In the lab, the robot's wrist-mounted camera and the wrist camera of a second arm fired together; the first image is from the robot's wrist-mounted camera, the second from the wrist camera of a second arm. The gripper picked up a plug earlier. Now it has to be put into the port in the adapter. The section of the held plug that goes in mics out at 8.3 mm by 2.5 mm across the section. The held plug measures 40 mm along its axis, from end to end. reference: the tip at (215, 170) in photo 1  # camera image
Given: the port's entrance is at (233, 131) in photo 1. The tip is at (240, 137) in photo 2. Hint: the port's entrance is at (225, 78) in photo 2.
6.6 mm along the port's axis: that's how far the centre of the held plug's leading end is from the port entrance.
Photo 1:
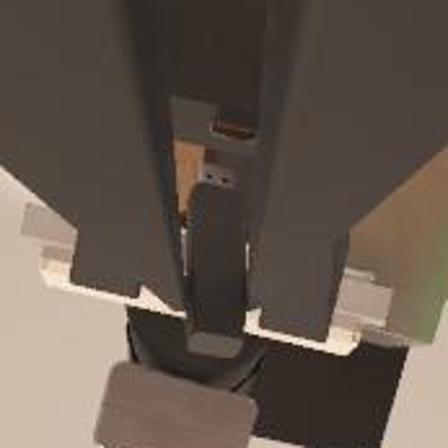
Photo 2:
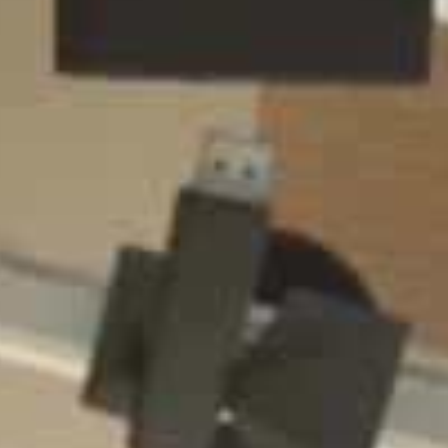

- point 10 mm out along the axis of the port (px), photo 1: (222, 178)
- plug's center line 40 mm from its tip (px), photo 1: (215, 344)
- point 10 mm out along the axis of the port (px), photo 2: (222, 168)
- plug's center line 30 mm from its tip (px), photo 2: (182, 380)
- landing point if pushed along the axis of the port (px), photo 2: (242, 77)
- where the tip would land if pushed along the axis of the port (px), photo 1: (222, 140)
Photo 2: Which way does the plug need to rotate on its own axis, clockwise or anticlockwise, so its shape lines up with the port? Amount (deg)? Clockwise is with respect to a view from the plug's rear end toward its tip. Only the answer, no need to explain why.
anticlockwise, 13 deg
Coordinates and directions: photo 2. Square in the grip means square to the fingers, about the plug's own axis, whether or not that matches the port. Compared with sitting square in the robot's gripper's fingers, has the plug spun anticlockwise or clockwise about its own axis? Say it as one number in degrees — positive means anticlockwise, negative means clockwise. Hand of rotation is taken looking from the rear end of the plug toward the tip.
-18
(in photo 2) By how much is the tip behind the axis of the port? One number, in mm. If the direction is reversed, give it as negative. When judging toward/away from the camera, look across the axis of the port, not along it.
-3.0
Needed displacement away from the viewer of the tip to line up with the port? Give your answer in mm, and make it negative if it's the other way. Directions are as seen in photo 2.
3.0
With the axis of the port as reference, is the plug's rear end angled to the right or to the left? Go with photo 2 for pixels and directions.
left
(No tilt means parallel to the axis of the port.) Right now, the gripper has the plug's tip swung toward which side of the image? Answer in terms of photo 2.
Right
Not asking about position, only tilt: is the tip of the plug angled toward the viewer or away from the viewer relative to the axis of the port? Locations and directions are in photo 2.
toward
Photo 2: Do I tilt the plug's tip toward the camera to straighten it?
No.
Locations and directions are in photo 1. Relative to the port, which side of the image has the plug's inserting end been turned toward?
Left
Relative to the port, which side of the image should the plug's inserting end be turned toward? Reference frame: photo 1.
Right
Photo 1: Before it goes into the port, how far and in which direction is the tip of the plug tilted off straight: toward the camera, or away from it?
11° away from the camera
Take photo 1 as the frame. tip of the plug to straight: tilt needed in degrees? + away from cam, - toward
-11°
